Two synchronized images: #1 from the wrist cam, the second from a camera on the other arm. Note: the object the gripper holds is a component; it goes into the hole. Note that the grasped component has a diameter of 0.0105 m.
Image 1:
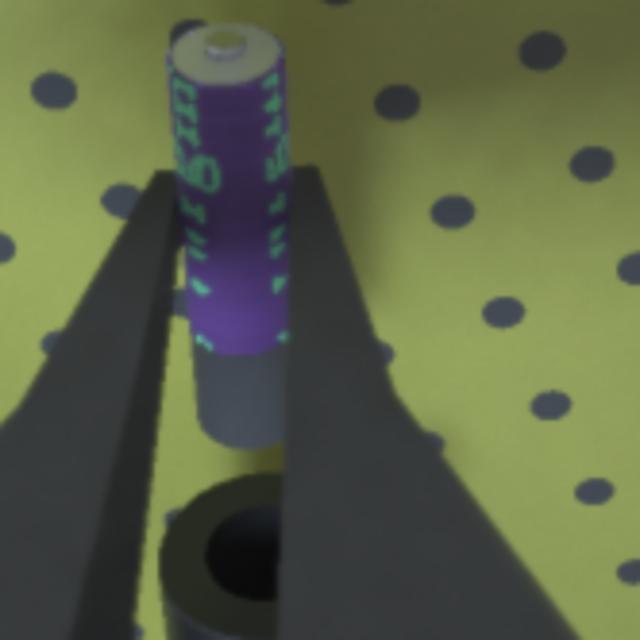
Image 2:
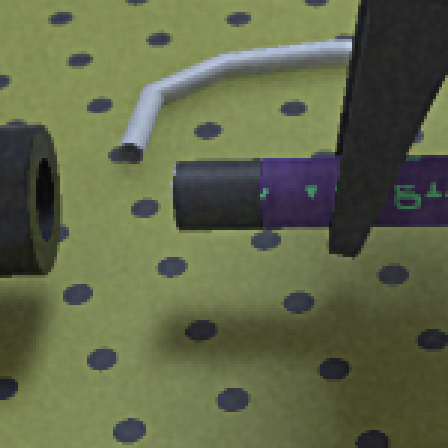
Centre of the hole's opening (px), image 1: (264,552)
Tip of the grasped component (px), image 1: (248,413)
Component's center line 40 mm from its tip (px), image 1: (227,89)
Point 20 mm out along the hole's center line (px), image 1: (254,417)
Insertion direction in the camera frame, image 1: [0.04, 0.85, 0.52]
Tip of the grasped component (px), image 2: (176,196)
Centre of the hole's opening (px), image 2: (45,199)
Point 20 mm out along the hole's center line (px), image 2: (176,195)
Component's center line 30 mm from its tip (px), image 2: (378,191)
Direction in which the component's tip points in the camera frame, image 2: [-1.00, 0.01, 0.06]
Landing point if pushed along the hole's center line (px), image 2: (46,200)
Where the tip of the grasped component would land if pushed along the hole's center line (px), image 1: (258,547)
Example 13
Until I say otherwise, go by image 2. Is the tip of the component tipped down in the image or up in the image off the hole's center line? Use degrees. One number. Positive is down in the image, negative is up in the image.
0
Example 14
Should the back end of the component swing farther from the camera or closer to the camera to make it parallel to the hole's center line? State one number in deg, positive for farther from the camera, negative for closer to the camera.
0
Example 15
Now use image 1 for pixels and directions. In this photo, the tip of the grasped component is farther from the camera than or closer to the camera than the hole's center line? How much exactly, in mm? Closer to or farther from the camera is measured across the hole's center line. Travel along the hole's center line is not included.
Farther, 1 mm
